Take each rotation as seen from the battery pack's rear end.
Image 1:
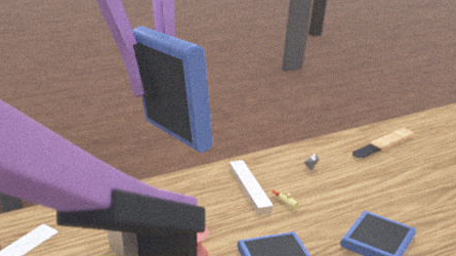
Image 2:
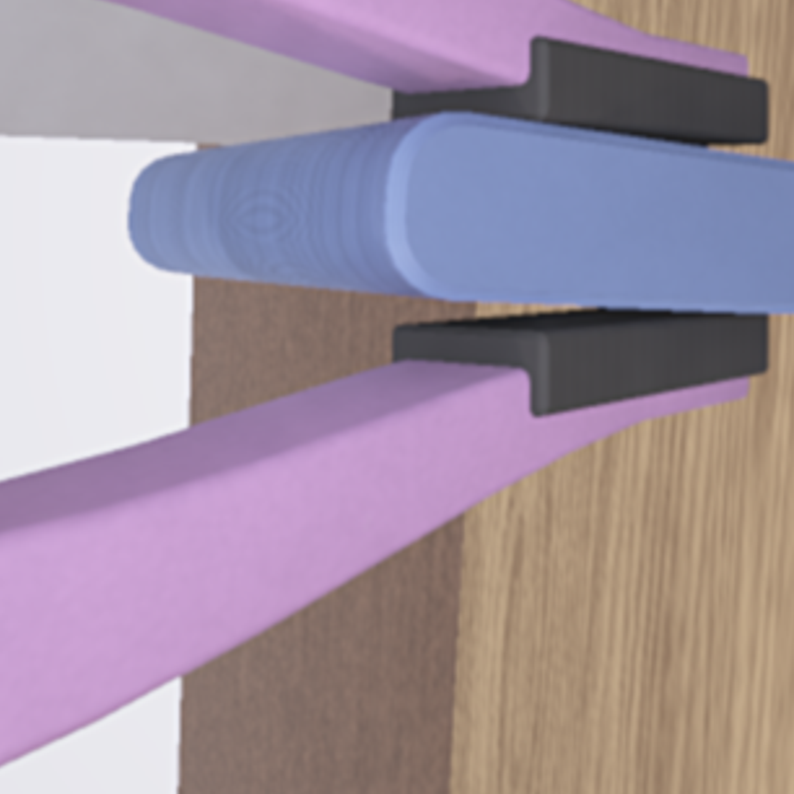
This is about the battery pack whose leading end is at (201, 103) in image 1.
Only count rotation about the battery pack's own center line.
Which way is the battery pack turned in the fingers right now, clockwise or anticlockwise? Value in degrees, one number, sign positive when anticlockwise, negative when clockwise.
-4
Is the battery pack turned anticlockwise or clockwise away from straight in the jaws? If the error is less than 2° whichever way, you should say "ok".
clockwise
